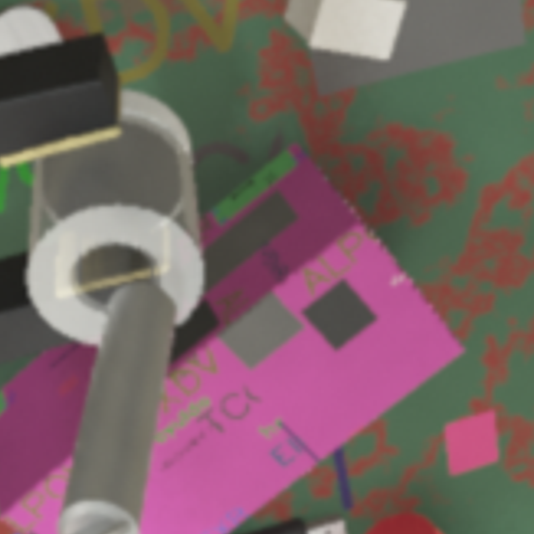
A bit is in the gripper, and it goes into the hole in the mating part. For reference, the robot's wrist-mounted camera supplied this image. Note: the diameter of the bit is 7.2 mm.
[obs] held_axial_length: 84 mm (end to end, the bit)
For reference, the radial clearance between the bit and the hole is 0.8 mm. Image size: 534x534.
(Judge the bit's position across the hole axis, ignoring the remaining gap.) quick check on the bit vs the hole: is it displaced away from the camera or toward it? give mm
toward the camera, 4.1 mm

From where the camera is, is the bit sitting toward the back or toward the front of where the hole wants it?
front

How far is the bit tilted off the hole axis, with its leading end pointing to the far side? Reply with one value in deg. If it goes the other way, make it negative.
4
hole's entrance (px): (115, 278)
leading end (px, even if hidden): (143, 306)
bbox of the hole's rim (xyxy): [76, 246, 154, 309]
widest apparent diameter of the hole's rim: 78 px
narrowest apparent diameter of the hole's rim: 62 px
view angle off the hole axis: 35 degrees
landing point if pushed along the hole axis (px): (140, 248)
